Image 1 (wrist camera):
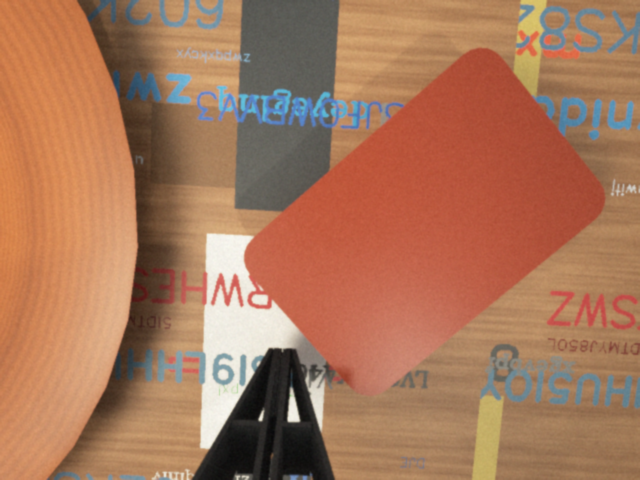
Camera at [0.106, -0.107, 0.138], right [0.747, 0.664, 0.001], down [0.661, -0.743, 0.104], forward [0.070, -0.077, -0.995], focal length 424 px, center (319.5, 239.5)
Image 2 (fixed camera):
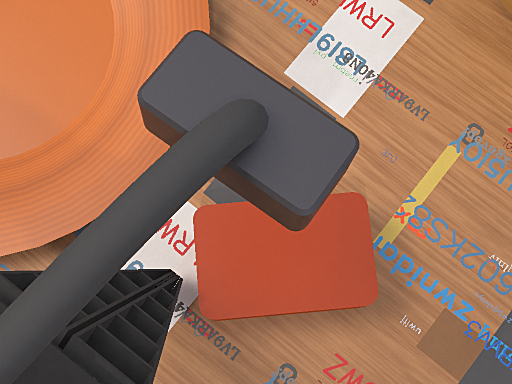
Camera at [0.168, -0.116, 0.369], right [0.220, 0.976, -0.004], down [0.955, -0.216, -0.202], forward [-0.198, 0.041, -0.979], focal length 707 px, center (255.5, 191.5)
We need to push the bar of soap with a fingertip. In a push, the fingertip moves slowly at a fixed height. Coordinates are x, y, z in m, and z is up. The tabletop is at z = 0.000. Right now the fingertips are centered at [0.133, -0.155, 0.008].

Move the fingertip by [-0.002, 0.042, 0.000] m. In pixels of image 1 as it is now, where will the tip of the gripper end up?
[367, 265]

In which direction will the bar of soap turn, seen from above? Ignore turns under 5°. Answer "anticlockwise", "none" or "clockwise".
none
